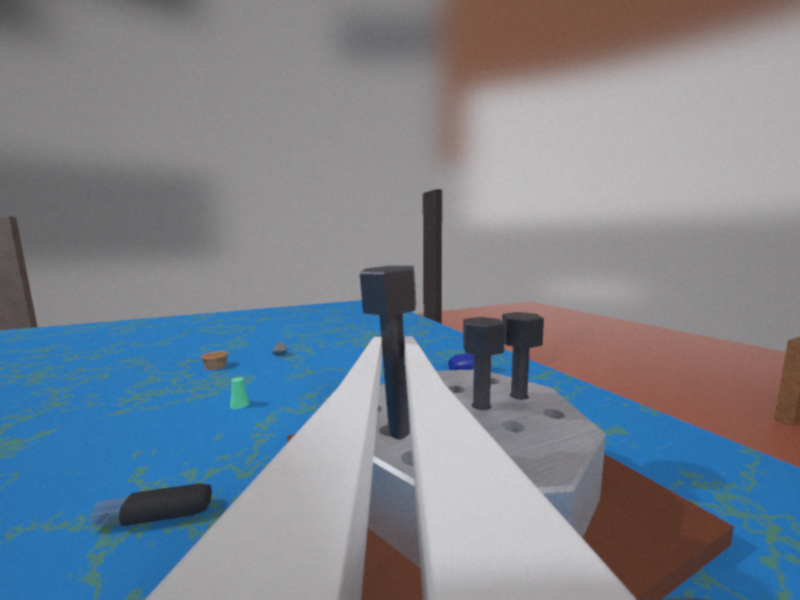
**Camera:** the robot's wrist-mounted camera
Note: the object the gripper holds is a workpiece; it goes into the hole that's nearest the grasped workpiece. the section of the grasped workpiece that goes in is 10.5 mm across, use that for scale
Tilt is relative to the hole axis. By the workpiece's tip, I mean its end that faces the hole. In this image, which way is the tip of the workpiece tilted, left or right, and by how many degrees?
Right, 3 degrees
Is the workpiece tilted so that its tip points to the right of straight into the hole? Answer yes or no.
yes
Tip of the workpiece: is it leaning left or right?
Right.
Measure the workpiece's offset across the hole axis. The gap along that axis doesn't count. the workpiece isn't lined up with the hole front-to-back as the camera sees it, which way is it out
back, away from the camera
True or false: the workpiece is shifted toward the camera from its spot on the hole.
False
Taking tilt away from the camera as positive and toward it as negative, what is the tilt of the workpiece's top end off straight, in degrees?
-3°
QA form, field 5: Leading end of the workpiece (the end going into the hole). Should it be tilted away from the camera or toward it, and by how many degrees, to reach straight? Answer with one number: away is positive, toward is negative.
-3°
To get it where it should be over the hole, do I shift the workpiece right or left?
right
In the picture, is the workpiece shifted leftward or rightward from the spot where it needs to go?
It's shifted leftward.
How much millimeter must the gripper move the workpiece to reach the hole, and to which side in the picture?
6.5 mm to the right
